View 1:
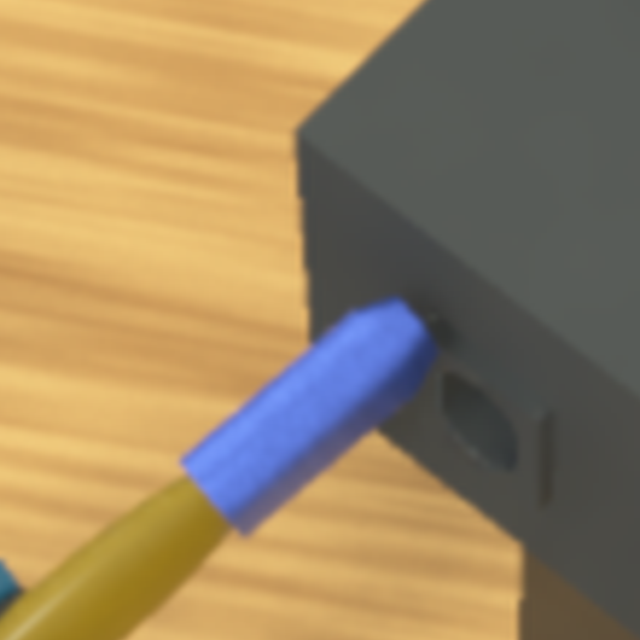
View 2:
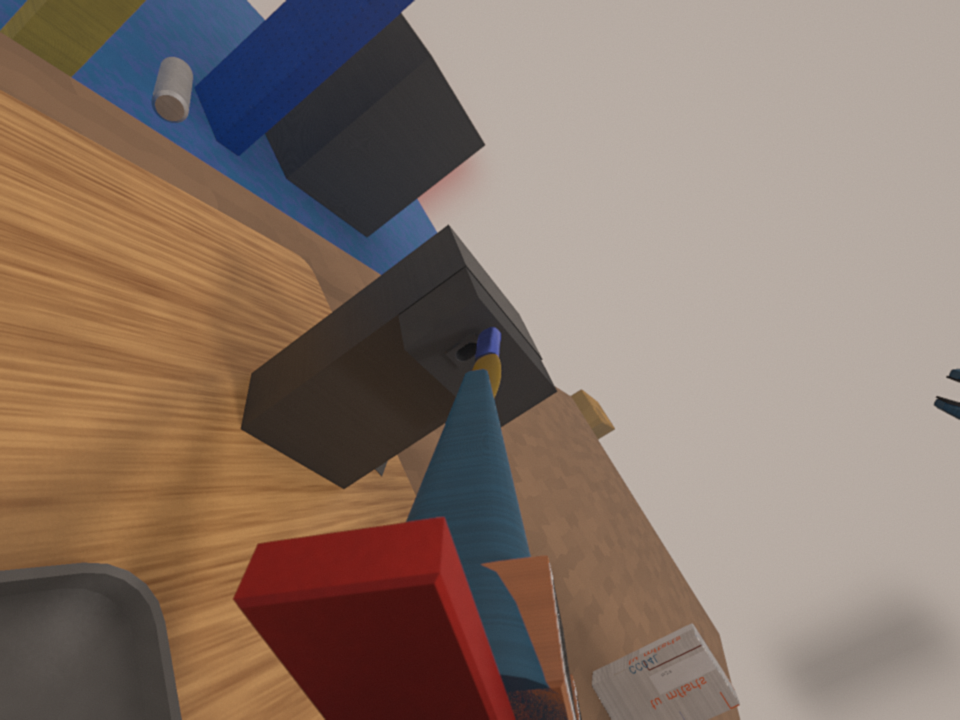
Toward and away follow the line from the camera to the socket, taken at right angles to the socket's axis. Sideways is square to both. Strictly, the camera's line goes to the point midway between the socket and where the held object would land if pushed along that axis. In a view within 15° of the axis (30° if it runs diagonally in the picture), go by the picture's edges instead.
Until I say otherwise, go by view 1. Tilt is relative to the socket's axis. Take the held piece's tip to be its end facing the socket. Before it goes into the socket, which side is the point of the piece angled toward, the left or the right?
It's angled toward the right.
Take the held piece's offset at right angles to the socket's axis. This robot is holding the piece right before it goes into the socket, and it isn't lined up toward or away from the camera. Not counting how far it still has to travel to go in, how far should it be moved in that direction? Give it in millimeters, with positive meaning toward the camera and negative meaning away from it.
-9.5 mm
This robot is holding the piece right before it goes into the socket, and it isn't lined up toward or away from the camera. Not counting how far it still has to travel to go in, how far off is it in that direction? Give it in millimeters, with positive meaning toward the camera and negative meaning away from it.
+9.5 mm
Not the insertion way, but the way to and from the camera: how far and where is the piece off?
9.5 mm too close to the camera
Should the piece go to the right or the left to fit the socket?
It should go to the right.
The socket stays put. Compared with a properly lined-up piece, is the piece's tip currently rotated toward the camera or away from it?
The tip is rotated 17° toward the camera.
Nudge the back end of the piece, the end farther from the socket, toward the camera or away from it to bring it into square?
Toward the camera
